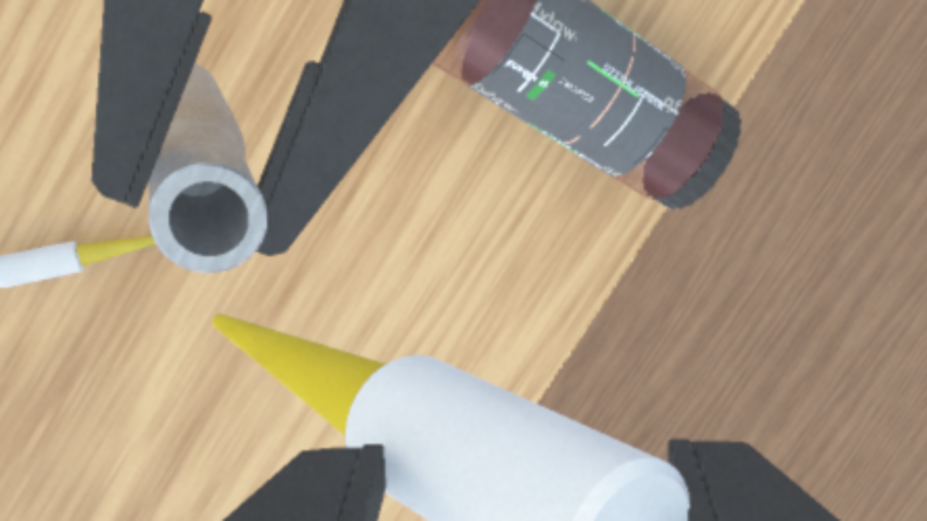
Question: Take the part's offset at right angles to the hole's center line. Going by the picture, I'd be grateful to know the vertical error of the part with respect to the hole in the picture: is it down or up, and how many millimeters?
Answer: Down, 9 mm
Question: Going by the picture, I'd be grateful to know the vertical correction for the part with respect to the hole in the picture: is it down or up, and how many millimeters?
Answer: Up, 9 mm
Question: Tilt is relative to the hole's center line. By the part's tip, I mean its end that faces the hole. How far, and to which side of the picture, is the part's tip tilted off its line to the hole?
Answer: 20.6° to the left
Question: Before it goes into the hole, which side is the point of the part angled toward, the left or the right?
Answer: It's angled toward the left.
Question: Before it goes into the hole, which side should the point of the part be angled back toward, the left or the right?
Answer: It should be angled back toward the right.
